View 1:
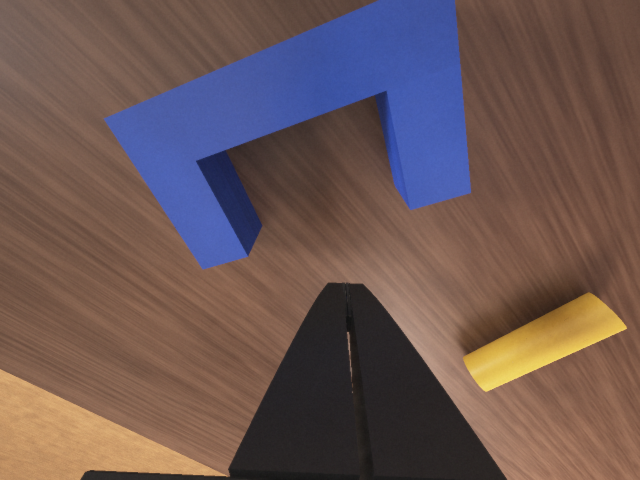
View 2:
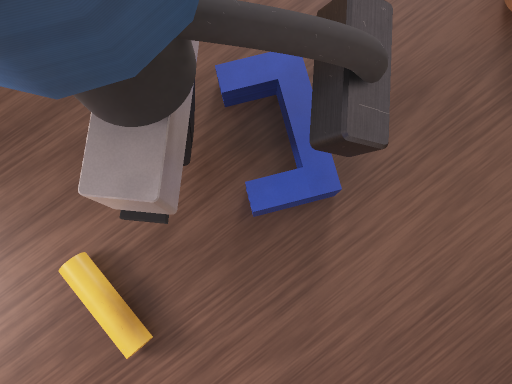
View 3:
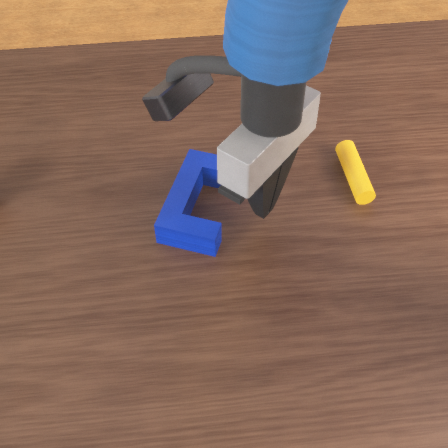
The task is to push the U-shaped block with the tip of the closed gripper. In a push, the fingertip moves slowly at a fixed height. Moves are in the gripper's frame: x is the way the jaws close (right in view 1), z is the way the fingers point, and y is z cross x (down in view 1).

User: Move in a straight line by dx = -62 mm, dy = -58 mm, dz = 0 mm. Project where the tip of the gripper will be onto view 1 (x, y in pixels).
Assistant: [173, 151]

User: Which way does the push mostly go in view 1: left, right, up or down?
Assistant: left

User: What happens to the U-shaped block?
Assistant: It slides, and turns clockwise by about 30° (seen from above).

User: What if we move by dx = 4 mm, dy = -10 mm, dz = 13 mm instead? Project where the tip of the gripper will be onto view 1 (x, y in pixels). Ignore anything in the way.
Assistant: [354, 255]

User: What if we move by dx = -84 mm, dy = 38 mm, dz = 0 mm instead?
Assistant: [175, 342]
